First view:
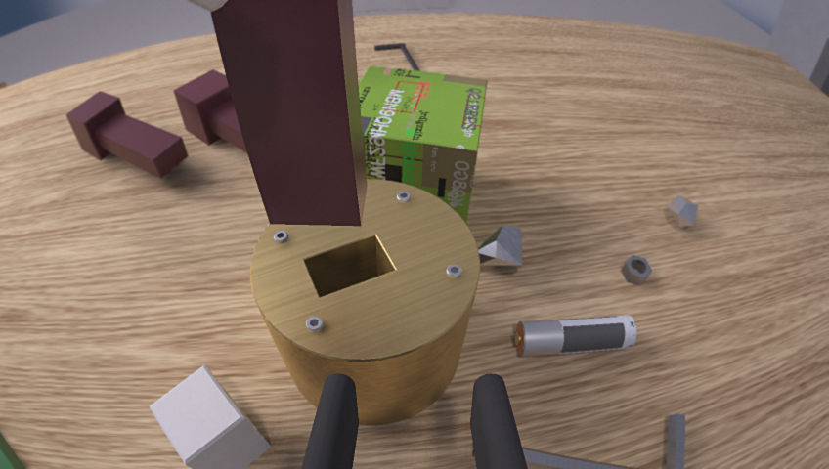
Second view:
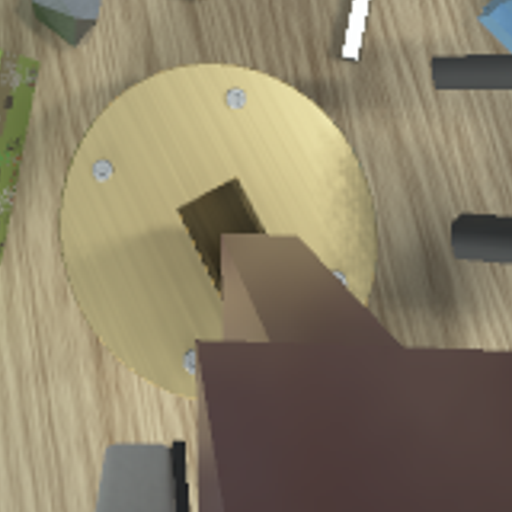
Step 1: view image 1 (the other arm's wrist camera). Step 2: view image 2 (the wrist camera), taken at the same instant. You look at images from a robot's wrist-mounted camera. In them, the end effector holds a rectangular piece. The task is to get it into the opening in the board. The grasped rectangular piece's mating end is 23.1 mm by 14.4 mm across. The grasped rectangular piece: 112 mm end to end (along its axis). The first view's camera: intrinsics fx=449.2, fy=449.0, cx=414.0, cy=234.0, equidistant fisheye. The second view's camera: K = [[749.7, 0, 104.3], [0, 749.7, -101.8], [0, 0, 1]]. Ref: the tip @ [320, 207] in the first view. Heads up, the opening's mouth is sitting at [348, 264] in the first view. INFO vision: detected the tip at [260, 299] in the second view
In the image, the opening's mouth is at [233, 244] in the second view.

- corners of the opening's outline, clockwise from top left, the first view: [303, 259], [375, 234], [395, 269], [319, 296]
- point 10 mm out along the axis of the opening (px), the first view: [345, 242]
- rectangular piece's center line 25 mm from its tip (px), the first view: [304, 127]
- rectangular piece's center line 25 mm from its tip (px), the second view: [282, 343]
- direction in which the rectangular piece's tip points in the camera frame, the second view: [0.06, 0.24, 0.97]
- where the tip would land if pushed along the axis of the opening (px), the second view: [245, 269]
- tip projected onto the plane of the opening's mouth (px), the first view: [331, 269]

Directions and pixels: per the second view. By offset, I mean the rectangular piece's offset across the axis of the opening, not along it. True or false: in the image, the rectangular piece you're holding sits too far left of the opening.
False

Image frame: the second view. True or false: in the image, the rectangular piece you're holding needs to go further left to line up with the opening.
True

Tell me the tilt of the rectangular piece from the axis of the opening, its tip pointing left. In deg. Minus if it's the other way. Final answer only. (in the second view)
0.7

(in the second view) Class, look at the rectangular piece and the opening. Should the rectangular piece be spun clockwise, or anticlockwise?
anticlockwise

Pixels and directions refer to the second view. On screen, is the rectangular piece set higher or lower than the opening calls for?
lower

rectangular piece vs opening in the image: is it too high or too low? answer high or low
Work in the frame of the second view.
low

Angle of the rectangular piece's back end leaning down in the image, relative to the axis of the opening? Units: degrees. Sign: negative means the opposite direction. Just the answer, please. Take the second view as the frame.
1.3

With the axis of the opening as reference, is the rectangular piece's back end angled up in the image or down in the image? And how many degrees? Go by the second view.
1.3 deg down
